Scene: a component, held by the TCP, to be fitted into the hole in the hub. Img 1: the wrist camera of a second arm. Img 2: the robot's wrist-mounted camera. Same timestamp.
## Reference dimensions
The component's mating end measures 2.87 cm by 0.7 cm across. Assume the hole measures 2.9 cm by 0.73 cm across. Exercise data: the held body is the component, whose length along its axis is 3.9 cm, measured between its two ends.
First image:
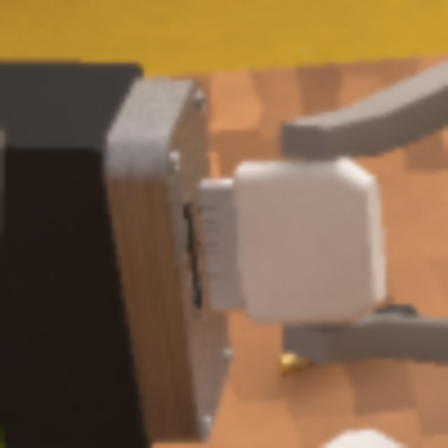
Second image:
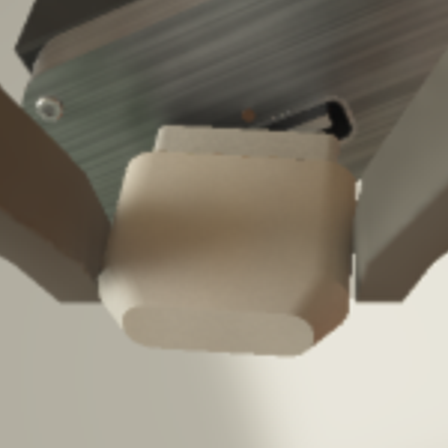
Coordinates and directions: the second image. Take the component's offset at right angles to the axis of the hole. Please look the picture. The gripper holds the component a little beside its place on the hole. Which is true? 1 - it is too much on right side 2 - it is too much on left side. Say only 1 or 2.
2
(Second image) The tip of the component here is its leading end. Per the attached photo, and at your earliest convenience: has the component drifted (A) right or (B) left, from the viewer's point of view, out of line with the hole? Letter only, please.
B
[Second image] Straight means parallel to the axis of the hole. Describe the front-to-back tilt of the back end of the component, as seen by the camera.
Leaning away from the camera
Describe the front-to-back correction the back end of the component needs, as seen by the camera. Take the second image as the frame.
Leaning toward the camera
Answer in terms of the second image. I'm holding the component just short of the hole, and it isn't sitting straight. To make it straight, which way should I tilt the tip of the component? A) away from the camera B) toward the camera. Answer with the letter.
A
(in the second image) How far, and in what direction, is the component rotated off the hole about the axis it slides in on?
23 degrees clockwise
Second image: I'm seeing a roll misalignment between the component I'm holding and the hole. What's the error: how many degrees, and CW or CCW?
23° CW
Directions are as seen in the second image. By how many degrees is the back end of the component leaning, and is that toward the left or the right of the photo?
5°, toward the left.
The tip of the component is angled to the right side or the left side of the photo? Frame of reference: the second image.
It is angled to the right side.
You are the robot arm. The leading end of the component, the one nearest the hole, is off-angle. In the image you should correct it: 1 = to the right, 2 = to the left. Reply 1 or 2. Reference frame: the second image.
2
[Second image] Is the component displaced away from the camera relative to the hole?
No
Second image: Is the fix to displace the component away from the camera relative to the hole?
Yes
